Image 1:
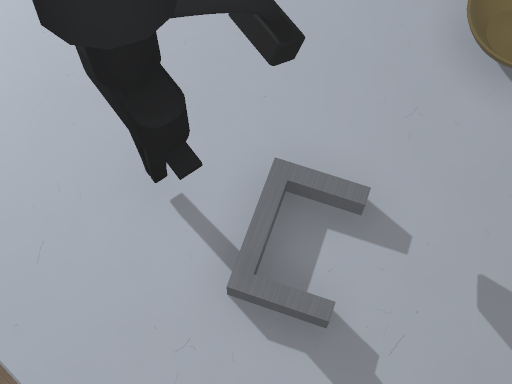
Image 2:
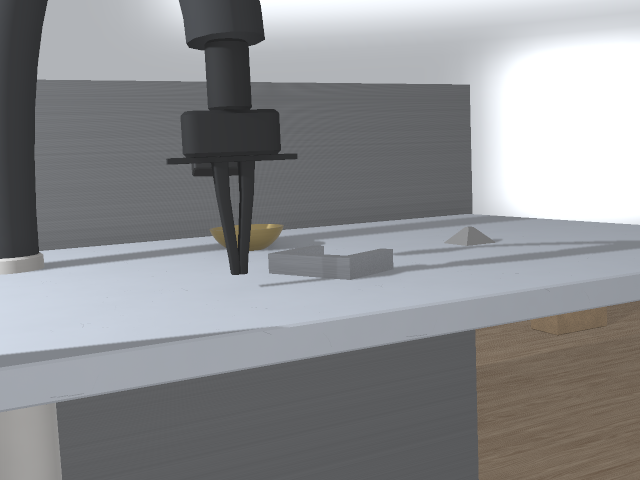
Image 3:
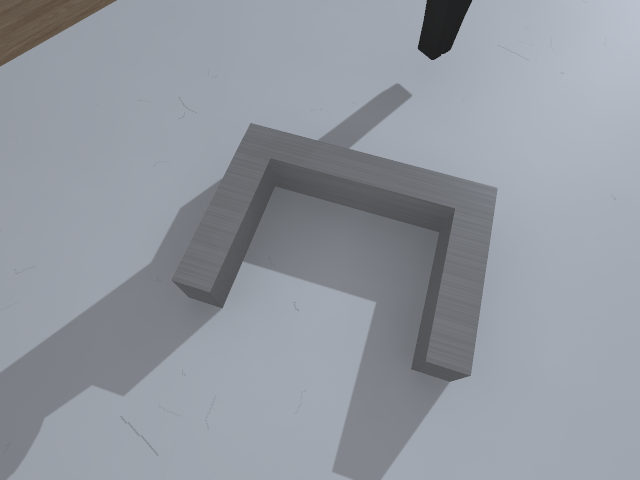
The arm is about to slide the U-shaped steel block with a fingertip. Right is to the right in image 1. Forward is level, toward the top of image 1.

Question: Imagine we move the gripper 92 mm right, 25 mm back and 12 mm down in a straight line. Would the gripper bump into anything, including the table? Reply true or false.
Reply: true
